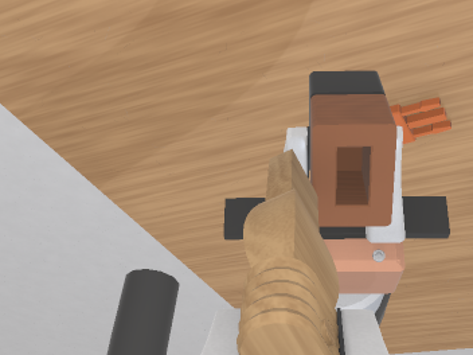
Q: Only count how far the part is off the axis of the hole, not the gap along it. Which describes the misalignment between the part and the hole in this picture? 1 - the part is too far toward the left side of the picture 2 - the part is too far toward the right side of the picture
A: 1

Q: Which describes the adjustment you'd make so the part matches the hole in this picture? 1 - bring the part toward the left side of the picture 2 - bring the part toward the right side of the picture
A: 2

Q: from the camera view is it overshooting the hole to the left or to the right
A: to the left

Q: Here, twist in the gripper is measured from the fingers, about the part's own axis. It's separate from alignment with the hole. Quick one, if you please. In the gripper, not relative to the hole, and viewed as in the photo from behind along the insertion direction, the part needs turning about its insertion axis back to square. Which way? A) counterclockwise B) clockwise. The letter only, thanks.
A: B

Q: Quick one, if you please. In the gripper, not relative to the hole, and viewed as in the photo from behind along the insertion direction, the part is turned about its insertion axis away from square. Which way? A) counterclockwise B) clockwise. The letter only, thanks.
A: A

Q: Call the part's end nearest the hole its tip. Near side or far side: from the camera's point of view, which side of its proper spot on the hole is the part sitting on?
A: Near side

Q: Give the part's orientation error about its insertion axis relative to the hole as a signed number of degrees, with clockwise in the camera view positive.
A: -25°
